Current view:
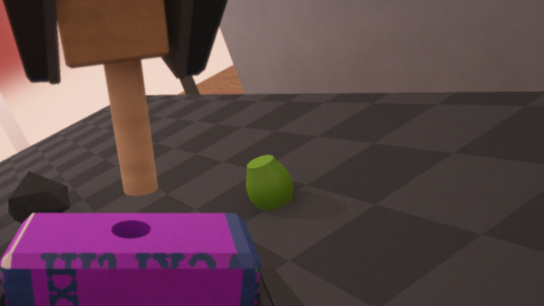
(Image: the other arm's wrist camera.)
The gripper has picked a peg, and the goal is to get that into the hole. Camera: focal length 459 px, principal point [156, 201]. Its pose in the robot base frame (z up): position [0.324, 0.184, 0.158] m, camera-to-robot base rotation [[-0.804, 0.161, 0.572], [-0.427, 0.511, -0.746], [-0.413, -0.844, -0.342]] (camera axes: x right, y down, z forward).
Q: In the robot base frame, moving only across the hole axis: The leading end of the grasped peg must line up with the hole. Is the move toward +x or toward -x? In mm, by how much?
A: 5 mm +x
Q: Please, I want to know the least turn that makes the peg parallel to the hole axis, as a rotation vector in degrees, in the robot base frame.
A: [3, -6, 0]
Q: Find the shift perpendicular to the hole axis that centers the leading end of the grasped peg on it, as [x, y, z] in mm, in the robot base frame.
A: [5.3, -6.1, 1.1]
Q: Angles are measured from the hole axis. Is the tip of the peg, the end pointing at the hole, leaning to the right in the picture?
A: Yes
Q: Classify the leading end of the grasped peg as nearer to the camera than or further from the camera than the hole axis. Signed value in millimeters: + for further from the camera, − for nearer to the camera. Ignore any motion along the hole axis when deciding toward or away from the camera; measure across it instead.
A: -8
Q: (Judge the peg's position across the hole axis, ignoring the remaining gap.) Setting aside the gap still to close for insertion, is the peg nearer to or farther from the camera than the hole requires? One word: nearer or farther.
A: nearer
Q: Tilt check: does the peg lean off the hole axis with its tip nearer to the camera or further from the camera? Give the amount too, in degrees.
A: 1 deg nearer
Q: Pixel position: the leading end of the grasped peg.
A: [140, 188]
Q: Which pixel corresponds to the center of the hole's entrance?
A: [131, 229]
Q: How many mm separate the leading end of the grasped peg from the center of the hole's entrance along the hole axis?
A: 11 mm
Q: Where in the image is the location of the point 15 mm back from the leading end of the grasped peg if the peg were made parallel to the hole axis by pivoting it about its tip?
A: [139, 87]
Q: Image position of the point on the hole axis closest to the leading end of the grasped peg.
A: [129, 171]
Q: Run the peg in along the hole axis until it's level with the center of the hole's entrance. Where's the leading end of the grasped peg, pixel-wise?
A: [141, 251]
